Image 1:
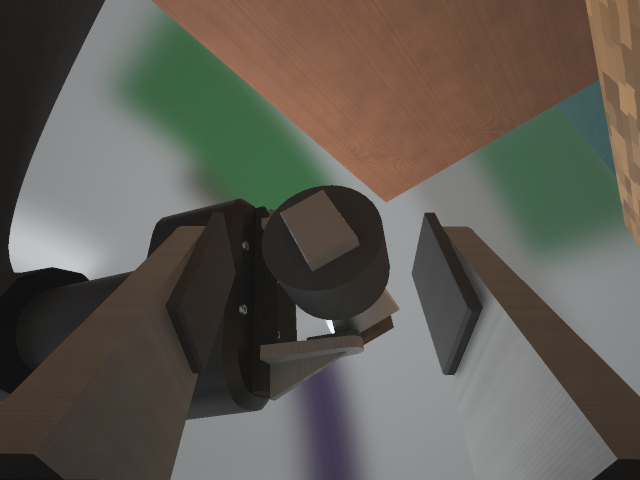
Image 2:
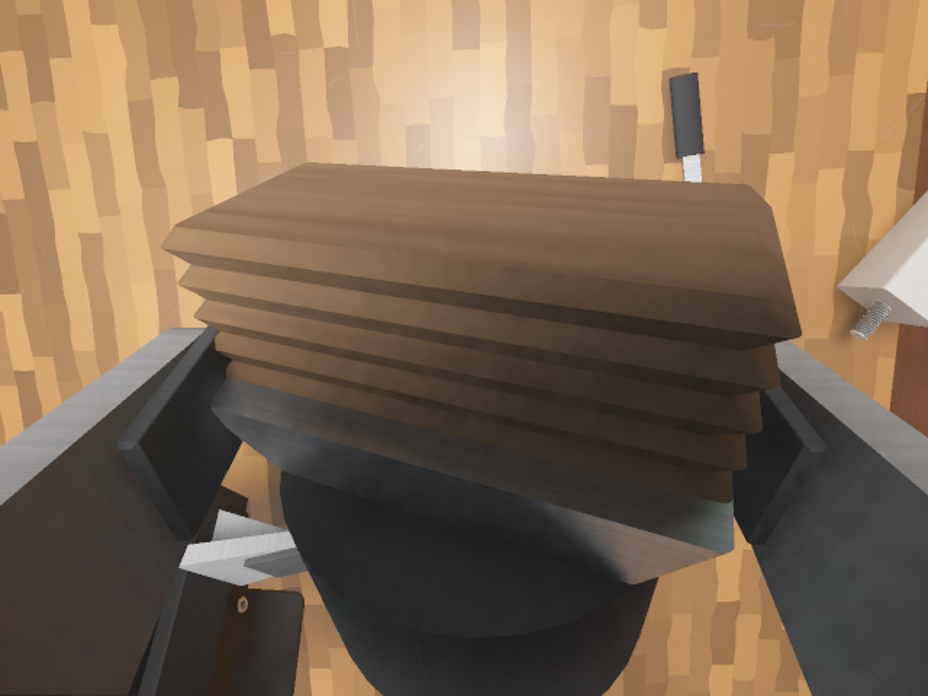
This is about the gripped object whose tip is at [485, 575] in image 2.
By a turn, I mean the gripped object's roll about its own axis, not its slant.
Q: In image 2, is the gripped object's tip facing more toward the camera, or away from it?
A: away

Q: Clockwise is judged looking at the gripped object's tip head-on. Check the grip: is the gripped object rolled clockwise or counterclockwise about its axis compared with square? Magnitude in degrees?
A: counterclockwise, 22°

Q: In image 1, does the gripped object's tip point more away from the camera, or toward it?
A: toward

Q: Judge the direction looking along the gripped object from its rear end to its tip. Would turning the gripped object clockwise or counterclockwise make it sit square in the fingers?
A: counterclockwise

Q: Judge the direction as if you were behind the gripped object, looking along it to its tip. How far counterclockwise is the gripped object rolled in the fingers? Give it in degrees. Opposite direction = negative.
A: -22
